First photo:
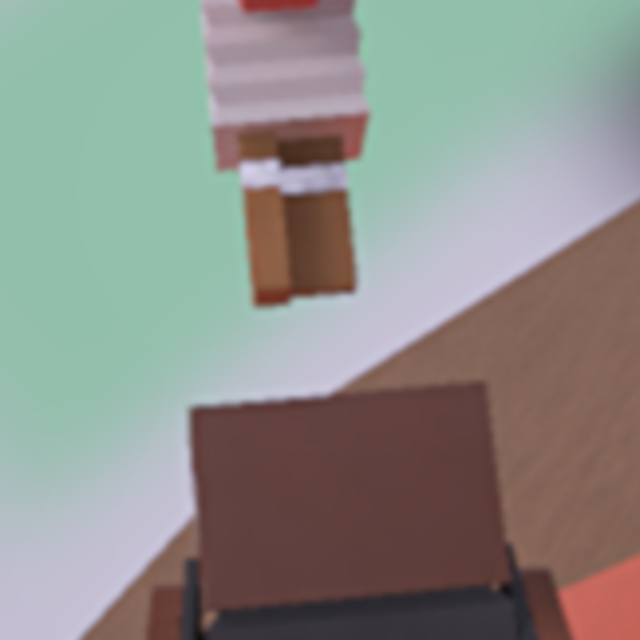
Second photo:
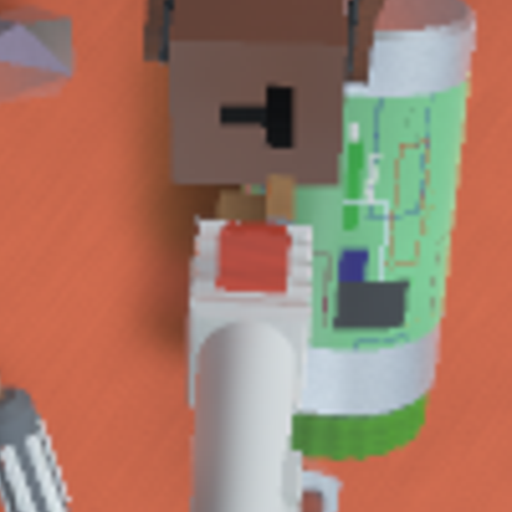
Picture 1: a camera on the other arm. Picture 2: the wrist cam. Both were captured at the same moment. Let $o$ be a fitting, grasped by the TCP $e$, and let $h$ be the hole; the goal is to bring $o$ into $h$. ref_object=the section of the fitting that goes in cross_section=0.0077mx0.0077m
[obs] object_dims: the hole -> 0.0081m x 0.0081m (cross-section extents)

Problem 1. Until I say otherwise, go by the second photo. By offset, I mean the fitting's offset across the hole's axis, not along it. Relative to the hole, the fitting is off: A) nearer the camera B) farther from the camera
B
